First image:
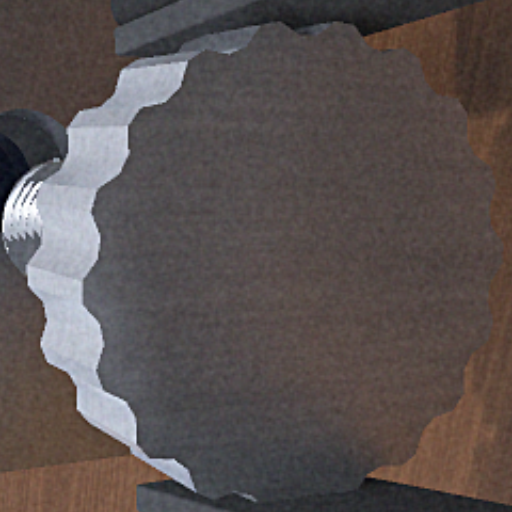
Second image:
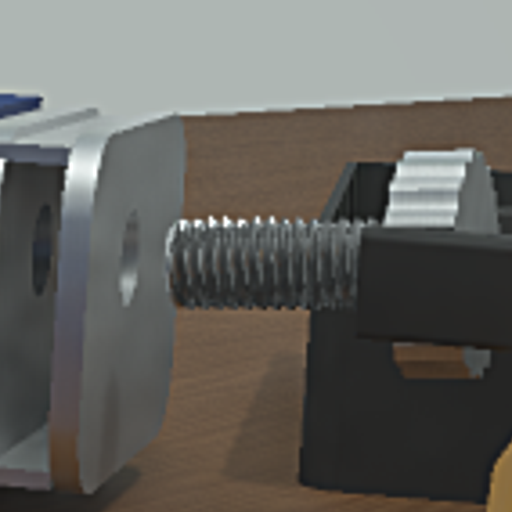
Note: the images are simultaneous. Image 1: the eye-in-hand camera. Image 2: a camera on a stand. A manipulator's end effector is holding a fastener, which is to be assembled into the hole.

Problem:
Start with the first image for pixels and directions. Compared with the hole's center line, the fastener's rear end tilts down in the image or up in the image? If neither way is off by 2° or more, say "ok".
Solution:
down

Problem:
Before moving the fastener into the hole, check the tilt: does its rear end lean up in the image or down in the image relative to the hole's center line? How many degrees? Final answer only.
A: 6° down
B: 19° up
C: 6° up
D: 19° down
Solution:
A

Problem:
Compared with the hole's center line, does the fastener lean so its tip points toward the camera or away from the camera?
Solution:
away

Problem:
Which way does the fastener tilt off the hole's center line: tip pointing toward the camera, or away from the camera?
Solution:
away

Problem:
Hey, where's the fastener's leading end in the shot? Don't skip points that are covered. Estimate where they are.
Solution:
(61, 224)

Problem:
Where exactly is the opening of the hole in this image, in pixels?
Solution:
(26, 174)

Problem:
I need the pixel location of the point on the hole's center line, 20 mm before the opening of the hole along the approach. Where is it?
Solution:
(101, 156)

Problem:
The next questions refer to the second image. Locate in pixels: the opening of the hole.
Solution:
(130, 256)

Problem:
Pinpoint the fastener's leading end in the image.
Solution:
(176, 264)

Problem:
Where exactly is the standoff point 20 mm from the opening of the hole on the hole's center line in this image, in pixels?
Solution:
(242, 266)

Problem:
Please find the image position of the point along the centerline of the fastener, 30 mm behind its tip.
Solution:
(345, 264)

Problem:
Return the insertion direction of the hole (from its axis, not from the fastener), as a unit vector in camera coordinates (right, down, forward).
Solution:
[-0.98, -0.08, 0.21]

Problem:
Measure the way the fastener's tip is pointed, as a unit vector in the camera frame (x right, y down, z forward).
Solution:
[-0.94, 0.00, 0.34]

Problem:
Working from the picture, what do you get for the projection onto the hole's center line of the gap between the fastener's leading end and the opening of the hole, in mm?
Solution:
9.5 mm

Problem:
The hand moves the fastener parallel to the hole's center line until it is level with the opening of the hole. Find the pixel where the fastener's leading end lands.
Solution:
(122, 259)

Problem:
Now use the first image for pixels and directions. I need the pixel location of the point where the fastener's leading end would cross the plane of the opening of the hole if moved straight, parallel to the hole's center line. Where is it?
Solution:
(28, 228)
